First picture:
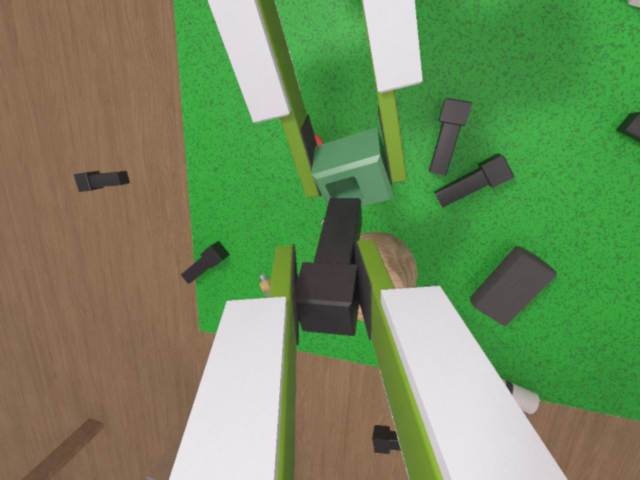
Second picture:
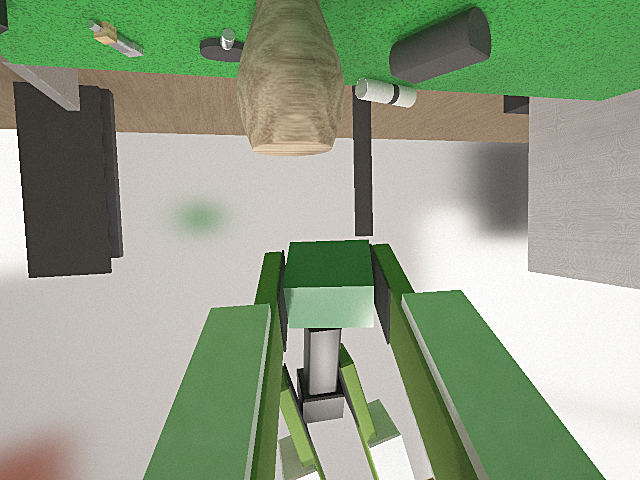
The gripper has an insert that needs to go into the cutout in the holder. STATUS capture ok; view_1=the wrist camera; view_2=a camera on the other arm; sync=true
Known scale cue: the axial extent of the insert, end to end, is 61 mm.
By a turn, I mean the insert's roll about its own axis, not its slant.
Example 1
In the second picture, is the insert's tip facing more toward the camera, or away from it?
Toward
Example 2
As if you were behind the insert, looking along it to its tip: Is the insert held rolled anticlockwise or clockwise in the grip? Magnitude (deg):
Anticlockwise, 5 deg
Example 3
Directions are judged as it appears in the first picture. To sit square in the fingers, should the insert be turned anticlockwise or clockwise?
Clockwise
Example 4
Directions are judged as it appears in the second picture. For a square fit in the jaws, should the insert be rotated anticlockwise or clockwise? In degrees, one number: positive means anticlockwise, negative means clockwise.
5
